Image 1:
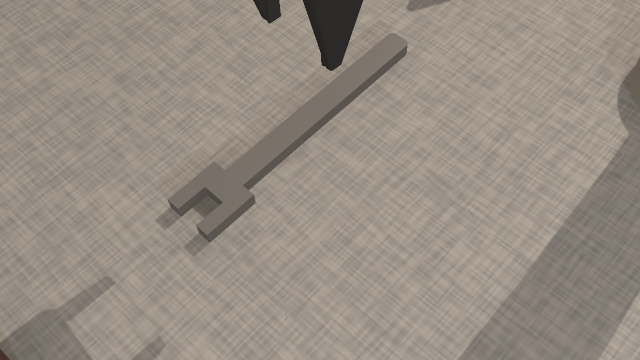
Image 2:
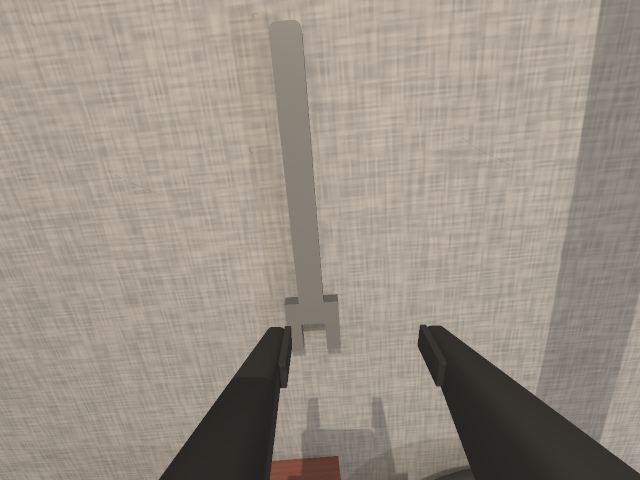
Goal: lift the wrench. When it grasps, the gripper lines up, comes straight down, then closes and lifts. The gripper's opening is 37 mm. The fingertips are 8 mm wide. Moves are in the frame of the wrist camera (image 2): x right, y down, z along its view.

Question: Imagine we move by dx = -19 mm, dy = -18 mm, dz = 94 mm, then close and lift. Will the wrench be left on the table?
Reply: No
